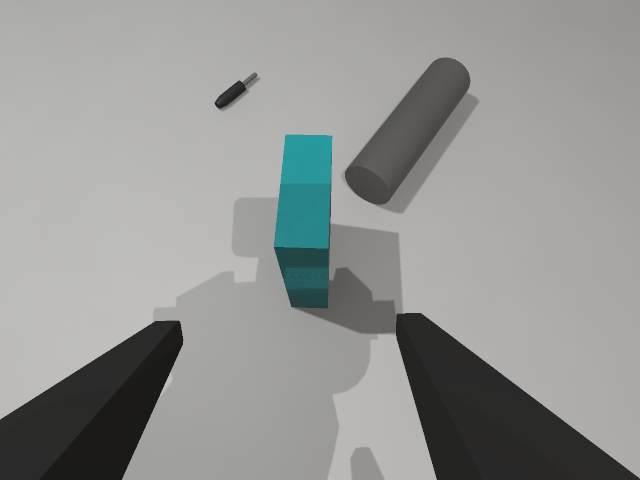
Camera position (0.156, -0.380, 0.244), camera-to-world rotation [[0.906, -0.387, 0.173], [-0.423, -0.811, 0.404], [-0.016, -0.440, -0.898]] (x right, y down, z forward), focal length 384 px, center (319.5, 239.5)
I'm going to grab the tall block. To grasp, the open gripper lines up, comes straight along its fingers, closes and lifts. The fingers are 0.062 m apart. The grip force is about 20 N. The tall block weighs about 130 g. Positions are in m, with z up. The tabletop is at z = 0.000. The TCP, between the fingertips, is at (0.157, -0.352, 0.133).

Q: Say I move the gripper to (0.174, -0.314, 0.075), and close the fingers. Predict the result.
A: A finger catches its edge, and pushes it aside.

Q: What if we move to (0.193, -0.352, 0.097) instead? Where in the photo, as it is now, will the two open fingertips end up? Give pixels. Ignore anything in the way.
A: (302, 312) and (461, 307)

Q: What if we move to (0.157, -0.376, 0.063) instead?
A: (253, 419) and (398, 415)
